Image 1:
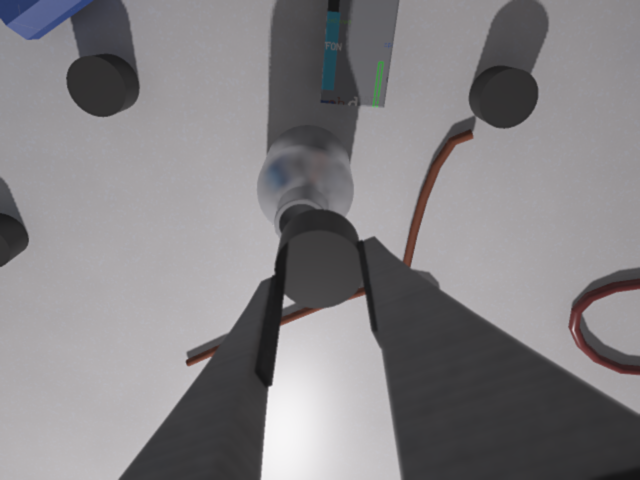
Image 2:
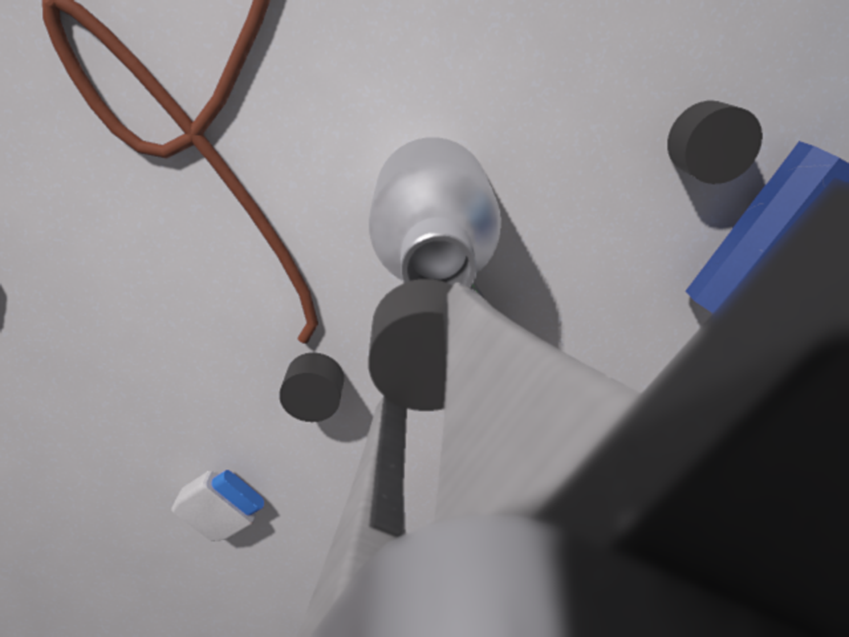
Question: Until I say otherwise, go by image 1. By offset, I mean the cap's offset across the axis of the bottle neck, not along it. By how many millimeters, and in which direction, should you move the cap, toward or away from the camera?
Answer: 2.3 mm away from the camera
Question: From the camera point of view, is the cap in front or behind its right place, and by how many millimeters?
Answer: In front, 2.3 mm
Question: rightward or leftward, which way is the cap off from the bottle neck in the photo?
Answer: rightward
